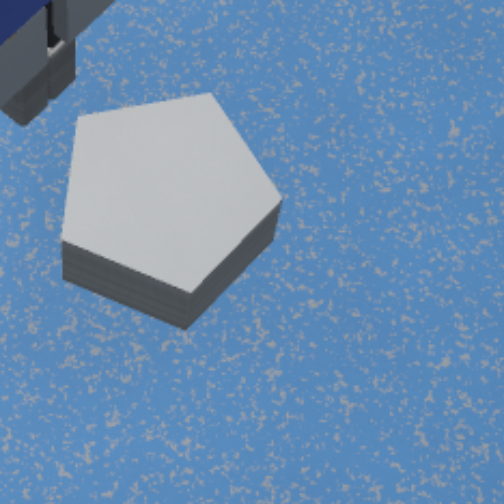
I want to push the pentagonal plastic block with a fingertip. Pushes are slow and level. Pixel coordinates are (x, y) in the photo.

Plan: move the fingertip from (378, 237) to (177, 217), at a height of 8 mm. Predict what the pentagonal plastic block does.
It slides along with almost no turn.
